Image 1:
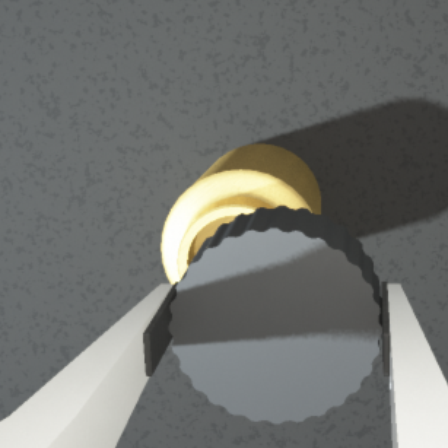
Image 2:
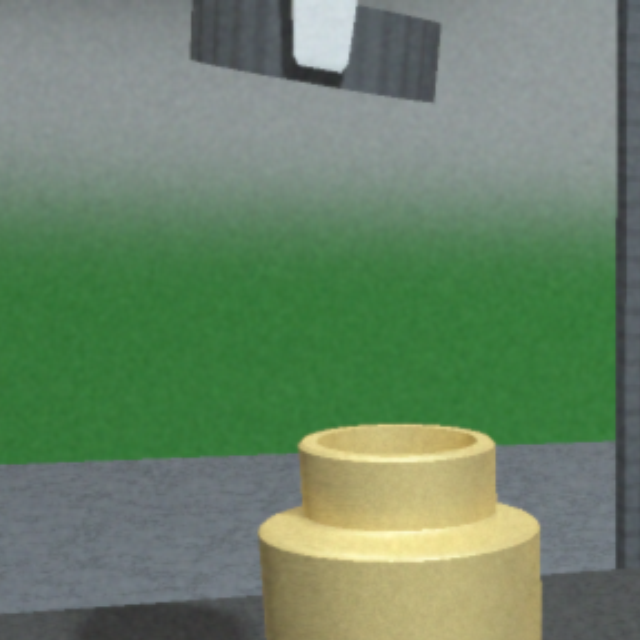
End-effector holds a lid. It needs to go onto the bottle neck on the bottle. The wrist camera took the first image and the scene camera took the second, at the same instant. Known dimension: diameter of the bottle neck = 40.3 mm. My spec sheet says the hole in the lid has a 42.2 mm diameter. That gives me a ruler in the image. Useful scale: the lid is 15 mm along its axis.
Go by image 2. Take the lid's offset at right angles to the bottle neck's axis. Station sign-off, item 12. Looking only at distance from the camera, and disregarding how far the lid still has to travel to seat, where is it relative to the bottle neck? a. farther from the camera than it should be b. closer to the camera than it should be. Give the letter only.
a
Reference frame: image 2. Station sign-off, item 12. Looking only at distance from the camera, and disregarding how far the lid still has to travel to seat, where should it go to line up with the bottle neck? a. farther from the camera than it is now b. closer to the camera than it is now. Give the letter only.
b
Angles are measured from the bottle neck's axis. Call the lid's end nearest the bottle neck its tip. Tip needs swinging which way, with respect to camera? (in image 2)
Toward the camera.
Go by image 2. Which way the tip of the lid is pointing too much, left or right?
It points too much to the left.
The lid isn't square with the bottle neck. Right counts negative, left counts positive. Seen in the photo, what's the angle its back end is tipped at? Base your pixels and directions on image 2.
-7°
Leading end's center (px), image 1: [283, 298]
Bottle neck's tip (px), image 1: [235, 262]
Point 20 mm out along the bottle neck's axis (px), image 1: [227, 280]
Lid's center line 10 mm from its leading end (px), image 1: [278, 317]
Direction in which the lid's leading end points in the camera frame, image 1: [0.00, -0.22, 0.98]
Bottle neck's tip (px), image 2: [397, 440]
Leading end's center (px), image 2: [315, 81]
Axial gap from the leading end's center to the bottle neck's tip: 71 mm
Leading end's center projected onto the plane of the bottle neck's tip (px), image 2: [335, 424]
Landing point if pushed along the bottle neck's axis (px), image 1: [294, 229]
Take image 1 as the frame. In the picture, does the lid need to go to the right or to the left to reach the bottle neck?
It needs to go to the left.
